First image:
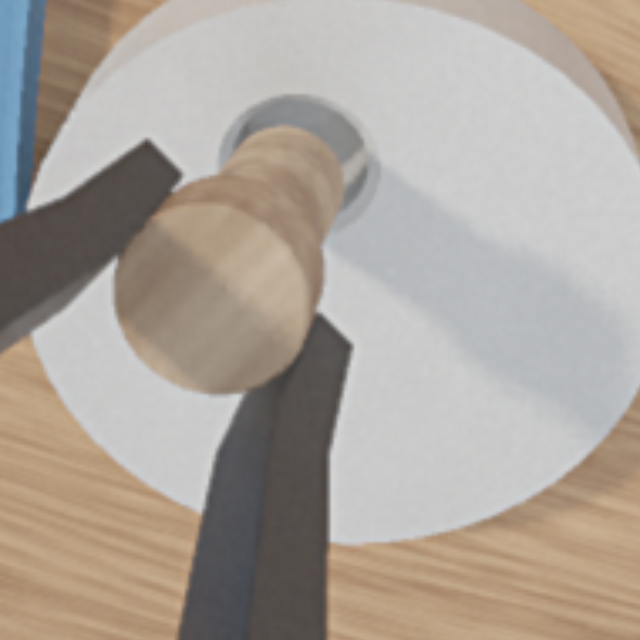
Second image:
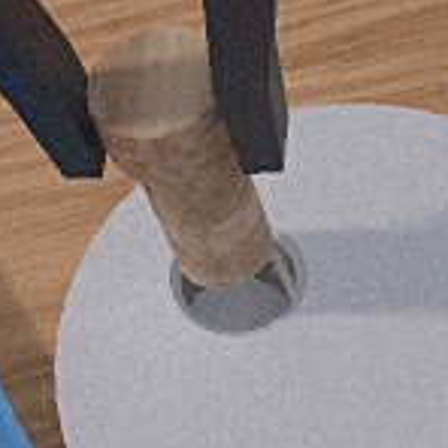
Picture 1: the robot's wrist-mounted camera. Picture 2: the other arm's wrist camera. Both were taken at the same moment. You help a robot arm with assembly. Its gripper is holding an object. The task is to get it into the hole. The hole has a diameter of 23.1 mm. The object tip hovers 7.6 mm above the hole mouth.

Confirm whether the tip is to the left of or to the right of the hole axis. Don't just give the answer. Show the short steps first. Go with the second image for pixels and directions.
Tip at (227,253), hole at (238,275)
Gap along the axis ≈ 7.6 mm
Pushed straight in, it lands at (228,272)
Its miss has a component of 9.9 px to the left
Scale that way ≈ 5.08 px/mm
Offset = 9.9 / 5.08 = 1.9 mm
Answer: left
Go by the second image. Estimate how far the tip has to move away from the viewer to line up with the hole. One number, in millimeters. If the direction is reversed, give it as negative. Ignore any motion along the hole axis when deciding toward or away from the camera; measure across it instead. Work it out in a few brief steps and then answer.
The second image: tip at (227,253), hole at (238,275)
The first image: tip at (287,181), hole at (298,169)
Let g be the gap along the axis, d the offset away from the second image's camera, and s the offset to the right in the second image
s ≈ -2.0 mm
In the second image it looks 4.3 mm out along the axis: 0.48 g + 0.88 d + 0.01 s = 4.3
In the first image it looks 2.2 mm out along the axis: 0.48 g - 0.78 d + 0.41 s = 2.2
Solving: g = 7.6 mm, d = 0.8 mm
Answer: -0.8
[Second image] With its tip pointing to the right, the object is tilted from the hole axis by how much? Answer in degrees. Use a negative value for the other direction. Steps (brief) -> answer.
Tip at (227,253)
50 mm back along its center line: (157,84)
If it were straight, that would be at (220,104)
The difference has a component of 62.3 px to the left
At about 6.1 px/mm, that's 62.3 / 6.1 = 10.2 mm
Its rear end leans asin(10.2 / 50) = 12° that way, so its tip points to the right
Answer: +12
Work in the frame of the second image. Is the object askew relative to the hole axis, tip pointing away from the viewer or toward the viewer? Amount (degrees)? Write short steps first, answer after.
Tip at (227,253)
50 mm back along its center line: (157,84)
If it were straight, that would be at (220,104)
The difference has a component of 26.9 px away from the viewer
At about 4.99 px/mm, that's 26.9 / 4.99 = 5.4 mm
Its rear end leans asin(5.4 / 50) = 6° that way, so its tip points toward the viewer
Answer: toward, 6°
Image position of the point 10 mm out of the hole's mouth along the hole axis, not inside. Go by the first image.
(293,199)
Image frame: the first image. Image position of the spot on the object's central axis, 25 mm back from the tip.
(254,232)
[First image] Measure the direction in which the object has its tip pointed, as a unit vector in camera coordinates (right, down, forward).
[-0.06, -0.40, 0.91]
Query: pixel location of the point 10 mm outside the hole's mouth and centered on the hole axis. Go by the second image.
(237,250)
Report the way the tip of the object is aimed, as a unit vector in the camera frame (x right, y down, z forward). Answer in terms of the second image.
[0.23, 0.53, 0.81]
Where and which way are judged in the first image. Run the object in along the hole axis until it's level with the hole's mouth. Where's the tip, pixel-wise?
(292,159)
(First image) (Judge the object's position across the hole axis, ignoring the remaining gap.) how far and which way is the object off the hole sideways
1.4 mm left
